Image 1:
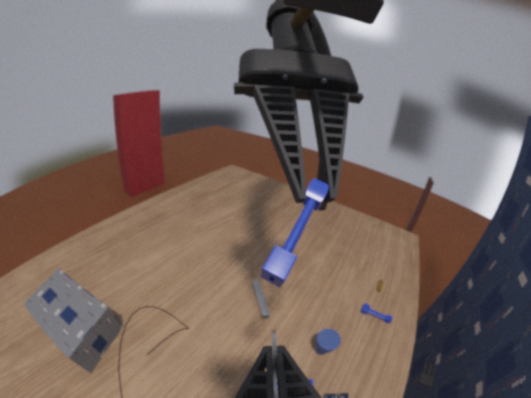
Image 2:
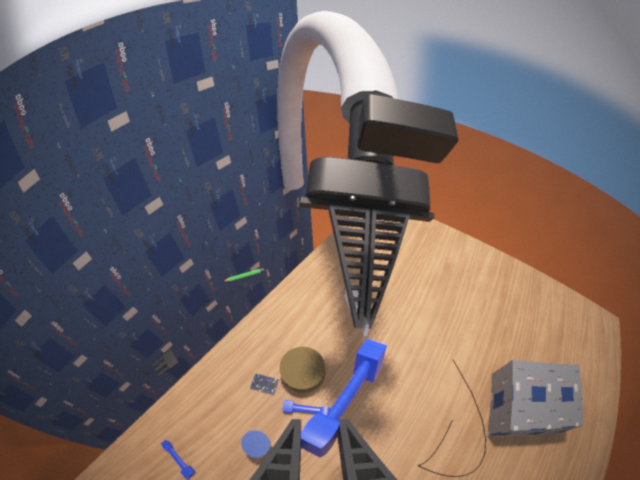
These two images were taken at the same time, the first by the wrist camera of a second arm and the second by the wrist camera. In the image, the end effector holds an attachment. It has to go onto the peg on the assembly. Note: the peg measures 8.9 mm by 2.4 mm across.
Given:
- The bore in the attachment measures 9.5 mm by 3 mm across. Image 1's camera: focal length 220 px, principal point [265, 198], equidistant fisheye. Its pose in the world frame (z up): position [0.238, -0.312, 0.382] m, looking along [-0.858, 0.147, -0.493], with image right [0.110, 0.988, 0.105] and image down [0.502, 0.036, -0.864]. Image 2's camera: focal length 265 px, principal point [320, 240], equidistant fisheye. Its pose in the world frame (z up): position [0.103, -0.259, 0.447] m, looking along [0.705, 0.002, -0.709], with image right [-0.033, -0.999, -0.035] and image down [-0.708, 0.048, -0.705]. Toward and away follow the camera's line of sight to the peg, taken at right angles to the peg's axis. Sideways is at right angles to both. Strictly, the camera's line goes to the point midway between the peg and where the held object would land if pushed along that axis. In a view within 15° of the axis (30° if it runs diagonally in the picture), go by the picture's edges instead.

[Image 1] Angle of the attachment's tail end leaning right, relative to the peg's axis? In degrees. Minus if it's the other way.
28.3

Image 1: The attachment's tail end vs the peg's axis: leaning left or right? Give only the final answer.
right

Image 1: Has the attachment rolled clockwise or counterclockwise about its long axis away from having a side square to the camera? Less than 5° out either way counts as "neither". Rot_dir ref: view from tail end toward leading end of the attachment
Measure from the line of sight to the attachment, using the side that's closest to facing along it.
neither

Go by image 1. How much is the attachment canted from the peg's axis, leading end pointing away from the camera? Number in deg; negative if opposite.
-19.5

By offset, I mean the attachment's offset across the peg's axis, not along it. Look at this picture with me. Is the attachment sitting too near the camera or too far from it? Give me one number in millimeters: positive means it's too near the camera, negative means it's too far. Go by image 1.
-3.8 mm
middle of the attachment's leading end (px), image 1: [271, 278]
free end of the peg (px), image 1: [273, 331]
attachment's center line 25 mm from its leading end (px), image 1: [290, 243]
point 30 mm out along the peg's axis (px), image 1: [273, 279]
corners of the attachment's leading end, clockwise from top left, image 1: [261, 268], [285, 280], [280, 287], [260, 277]
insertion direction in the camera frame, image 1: [0.01, 0.95, -0.31]
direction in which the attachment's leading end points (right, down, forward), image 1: [-0.47, 0.71, -0.52]
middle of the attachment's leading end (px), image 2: [374, 353]
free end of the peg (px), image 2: [366, 330]
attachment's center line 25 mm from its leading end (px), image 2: [358, 379]
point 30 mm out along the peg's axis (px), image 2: [374, 347]
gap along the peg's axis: 30.0 mm
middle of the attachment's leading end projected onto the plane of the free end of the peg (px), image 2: [366, 334]
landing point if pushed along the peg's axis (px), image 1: [272, 329]
